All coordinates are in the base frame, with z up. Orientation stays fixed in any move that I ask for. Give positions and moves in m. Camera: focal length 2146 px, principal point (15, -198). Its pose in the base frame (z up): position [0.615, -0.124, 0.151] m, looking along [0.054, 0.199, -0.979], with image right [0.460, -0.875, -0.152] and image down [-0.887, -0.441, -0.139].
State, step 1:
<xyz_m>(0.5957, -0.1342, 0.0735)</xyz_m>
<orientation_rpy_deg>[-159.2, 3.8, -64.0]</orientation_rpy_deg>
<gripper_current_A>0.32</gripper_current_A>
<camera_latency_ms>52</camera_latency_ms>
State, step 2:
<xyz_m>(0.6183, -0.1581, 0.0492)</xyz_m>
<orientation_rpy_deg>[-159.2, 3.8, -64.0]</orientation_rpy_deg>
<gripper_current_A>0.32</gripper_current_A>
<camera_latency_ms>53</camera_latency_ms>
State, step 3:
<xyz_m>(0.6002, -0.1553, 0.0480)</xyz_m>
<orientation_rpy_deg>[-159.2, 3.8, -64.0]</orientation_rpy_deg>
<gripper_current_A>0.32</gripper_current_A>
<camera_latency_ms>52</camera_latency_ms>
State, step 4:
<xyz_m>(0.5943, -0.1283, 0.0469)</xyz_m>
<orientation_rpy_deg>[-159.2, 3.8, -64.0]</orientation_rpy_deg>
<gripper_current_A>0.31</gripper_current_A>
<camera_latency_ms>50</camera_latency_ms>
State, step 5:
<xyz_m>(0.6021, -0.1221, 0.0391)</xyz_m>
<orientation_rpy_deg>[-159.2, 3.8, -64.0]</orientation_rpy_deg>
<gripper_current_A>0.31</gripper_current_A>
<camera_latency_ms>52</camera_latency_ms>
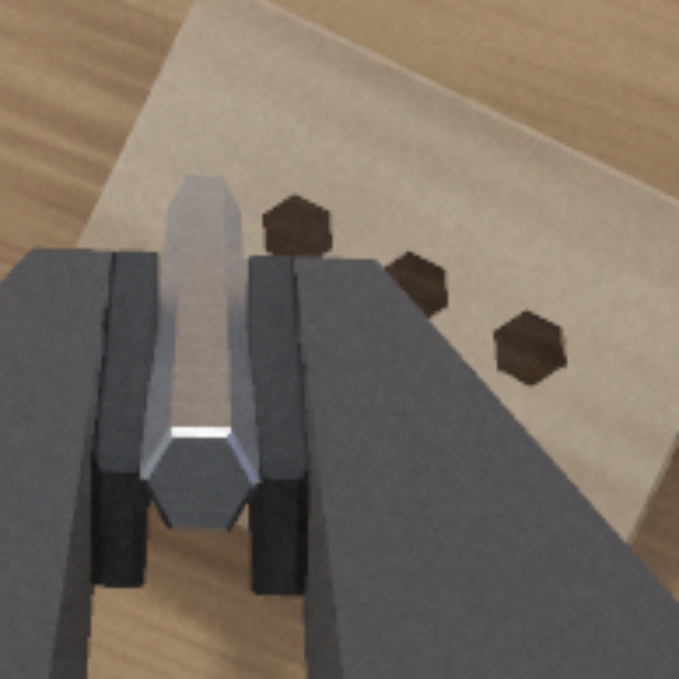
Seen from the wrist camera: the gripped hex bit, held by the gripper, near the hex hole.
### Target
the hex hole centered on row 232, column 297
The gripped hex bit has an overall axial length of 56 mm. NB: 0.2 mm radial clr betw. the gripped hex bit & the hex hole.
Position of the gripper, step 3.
(0.6002, -0.1553, 0.0480)

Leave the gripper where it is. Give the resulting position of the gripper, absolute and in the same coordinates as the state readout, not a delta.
(0.6021, -0.1221, 0.0391)

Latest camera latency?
52 ms
